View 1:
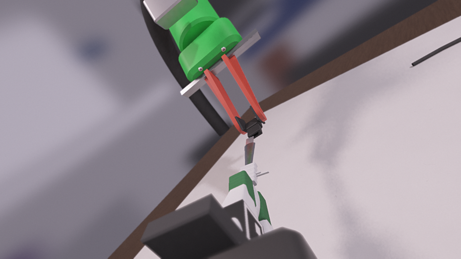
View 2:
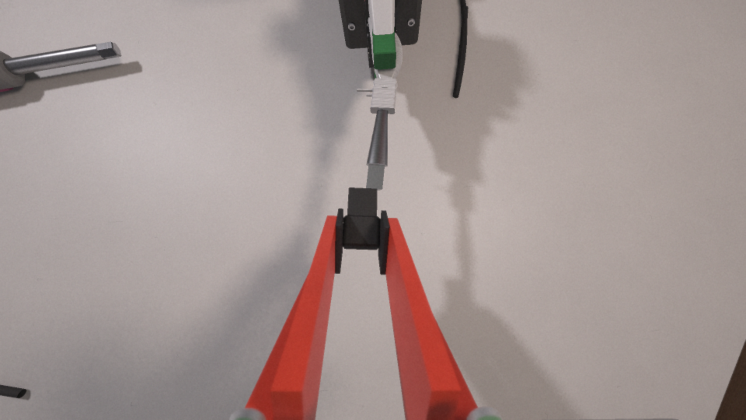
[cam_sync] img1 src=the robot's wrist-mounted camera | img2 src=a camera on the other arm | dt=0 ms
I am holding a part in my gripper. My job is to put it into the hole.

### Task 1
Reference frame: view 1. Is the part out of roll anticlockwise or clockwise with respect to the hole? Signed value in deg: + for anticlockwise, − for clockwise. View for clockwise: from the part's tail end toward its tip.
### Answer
-8

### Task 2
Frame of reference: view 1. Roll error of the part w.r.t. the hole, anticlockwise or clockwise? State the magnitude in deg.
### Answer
8 deg clockwise

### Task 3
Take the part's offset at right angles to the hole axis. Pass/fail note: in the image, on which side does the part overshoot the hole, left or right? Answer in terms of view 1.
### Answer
Left

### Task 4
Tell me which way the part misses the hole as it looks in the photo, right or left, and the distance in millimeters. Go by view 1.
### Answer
Left, 4.8 millimeters

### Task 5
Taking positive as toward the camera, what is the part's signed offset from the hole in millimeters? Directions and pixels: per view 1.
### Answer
-2.3 mm

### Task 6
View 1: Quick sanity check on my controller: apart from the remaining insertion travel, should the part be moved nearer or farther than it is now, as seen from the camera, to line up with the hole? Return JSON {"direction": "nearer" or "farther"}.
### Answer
{"direction": "nearer"}
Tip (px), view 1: (250, 138)
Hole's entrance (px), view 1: (255, 135)
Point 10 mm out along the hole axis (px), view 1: (256, 140)
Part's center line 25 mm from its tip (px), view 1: (249, 153)
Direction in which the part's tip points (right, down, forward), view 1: [0.12, -0.44, 0.89]
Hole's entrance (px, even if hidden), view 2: (362, 190)
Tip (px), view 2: (374, 189)
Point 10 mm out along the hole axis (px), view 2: (363, 170)
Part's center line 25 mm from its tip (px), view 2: (379, 142)
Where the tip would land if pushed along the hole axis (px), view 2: (374, 190)
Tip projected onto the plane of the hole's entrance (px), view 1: (250, 137)
